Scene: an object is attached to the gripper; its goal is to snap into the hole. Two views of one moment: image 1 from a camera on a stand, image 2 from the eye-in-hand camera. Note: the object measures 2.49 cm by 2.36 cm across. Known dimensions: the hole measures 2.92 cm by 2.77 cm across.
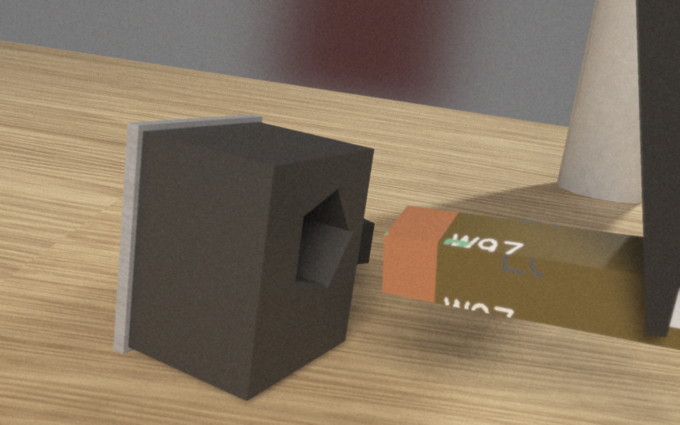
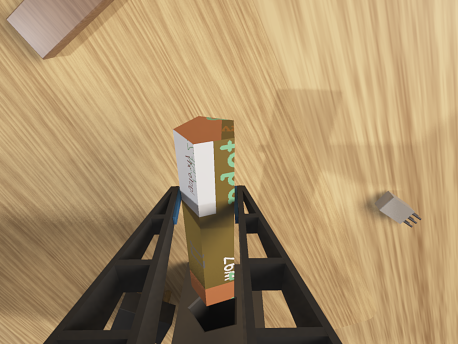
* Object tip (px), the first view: (399, 253)
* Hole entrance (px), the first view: (325, 241)
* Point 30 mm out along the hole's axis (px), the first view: (421, 271)
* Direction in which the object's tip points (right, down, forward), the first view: [-0.88, -0.13, 0.46]
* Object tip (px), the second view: (214, 285)
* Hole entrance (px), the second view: (214, 309)
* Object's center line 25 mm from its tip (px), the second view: (213, 255)
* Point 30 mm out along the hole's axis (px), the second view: (215, 272)
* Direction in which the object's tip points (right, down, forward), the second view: [0.01, 0.83, 0.56]
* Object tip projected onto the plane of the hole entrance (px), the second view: (214, 313)
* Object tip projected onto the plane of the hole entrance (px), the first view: (326, 231)
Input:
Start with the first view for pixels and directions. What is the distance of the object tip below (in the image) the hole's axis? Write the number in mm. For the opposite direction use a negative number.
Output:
-2.8
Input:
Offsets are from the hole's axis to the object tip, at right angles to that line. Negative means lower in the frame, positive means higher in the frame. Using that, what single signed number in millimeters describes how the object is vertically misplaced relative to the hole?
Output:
+2.8 mm
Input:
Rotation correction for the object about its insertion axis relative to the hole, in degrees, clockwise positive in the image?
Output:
+2
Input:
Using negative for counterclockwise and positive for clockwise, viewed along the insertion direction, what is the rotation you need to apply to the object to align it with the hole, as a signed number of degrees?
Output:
+2°
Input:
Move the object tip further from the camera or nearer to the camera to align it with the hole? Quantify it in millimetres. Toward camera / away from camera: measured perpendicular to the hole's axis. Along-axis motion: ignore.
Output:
1.0 mm further
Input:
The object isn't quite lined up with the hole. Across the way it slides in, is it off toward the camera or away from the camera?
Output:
toward
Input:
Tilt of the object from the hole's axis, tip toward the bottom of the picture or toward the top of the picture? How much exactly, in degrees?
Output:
7° down
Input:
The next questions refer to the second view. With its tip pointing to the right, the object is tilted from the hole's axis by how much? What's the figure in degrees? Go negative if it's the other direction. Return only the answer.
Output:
2
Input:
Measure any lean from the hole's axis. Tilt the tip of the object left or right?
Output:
Left
